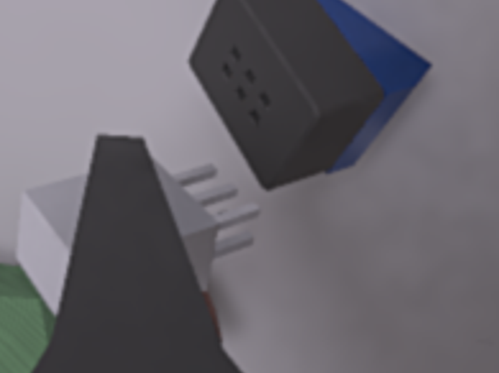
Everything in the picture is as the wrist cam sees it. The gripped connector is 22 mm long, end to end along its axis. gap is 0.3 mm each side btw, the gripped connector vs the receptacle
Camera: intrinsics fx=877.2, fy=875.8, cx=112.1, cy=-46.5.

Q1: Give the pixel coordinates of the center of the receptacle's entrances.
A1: [244, 85]
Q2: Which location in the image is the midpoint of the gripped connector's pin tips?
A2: [231, 203]
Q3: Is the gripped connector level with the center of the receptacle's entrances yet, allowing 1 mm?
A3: no
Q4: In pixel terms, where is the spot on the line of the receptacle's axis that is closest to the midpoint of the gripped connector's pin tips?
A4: [159, 108]
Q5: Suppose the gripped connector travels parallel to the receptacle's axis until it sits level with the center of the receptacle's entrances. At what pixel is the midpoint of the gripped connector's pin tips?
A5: [322, 172]
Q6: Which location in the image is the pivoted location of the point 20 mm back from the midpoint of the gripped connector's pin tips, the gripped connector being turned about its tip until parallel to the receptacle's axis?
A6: [55, 263]
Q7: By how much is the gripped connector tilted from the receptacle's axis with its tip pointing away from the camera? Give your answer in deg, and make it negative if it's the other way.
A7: 5
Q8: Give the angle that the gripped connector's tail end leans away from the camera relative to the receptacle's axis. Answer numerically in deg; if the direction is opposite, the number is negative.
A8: -5
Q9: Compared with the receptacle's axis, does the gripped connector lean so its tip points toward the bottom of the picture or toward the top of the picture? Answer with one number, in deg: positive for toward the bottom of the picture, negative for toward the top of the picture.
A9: 1
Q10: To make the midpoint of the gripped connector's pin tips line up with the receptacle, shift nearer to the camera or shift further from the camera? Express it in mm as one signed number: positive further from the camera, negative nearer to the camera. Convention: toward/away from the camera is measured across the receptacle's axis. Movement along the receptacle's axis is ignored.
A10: 9
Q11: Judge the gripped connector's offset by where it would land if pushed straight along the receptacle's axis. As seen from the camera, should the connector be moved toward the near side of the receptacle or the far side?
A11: far
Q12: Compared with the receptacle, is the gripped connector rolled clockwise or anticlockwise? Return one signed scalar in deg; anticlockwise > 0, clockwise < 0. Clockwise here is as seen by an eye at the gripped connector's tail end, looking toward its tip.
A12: 23
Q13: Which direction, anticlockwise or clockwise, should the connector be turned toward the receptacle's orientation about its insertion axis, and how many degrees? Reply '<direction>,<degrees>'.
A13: clockwise,23
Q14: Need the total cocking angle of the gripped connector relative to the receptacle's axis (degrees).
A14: 6°
